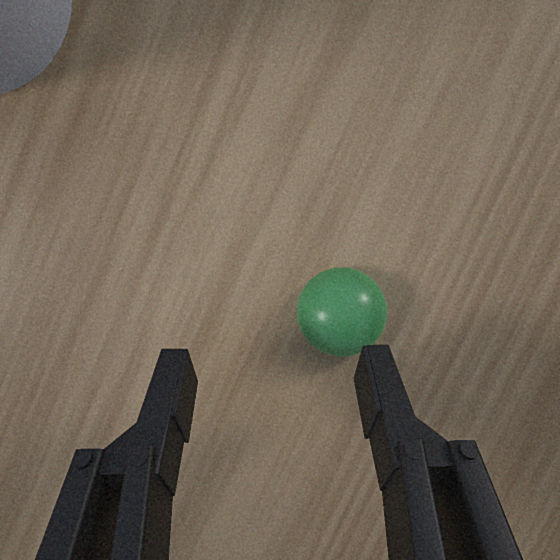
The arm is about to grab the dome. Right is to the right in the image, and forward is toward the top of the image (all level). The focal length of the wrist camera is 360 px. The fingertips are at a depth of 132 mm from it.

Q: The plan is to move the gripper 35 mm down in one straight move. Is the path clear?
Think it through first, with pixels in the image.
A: Path of the gripper's tip: (275, 363) to (275, 339)
Height above the table: 31 mm to -4 mm
After 18 mm, a finger hits the dome at (349, 347).
Answer: No

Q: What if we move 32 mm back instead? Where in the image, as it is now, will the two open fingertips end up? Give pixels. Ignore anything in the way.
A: (195, 448) and (355, 444)
